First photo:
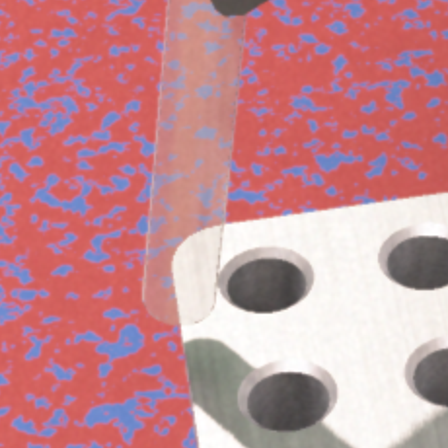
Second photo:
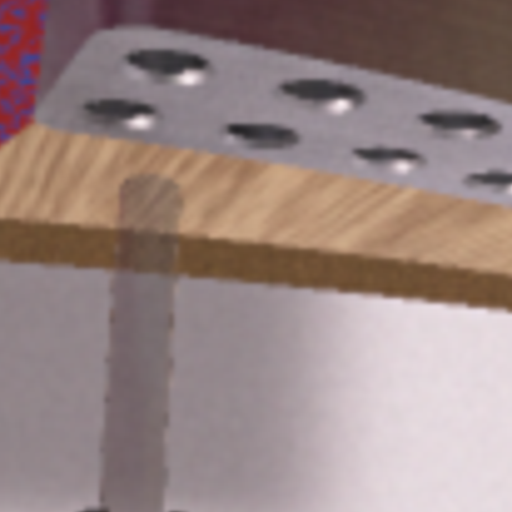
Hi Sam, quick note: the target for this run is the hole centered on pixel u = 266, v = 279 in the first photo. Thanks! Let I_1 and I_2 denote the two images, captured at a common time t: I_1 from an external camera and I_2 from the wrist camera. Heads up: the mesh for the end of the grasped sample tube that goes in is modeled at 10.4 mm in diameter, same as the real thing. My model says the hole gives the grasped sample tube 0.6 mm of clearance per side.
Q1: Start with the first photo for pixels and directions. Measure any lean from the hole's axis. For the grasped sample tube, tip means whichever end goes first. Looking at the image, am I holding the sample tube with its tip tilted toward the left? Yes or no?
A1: Yes

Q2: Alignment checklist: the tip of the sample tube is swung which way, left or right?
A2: left

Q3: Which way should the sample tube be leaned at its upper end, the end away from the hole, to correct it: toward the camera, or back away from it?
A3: Toward the camera

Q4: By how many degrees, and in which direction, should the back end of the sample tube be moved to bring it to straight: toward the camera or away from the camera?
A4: 3.1°, toward the camera

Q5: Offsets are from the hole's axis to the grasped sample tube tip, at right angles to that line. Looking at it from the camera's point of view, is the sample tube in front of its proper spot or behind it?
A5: front

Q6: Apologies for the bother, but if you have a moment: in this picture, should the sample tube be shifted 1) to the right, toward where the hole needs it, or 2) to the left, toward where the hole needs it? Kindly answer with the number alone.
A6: 1

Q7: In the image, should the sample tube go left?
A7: No
